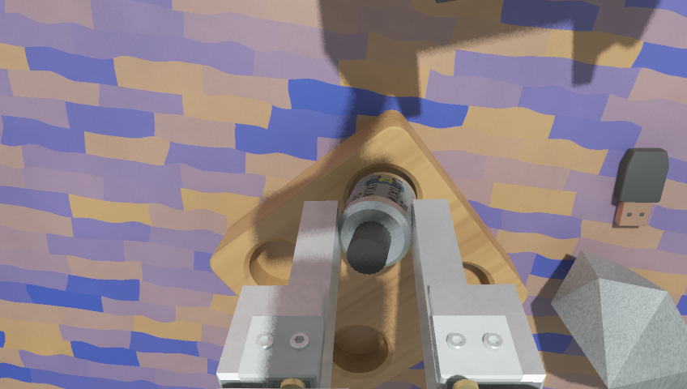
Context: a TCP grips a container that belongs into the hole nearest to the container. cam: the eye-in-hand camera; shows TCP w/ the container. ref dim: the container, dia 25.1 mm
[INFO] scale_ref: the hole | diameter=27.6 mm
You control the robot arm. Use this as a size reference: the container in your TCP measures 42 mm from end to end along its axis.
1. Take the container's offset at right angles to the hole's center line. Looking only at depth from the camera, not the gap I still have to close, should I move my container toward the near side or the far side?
Toward the far side.
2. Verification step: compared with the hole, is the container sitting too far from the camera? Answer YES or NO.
NO
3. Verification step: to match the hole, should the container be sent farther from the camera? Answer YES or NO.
YES
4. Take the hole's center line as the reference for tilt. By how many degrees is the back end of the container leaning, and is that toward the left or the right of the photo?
9°, toward the left.
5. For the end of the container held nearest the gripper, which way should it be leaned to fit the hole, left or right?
right
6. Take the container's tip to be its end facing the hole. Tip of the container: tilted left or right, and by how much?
Right by 9°
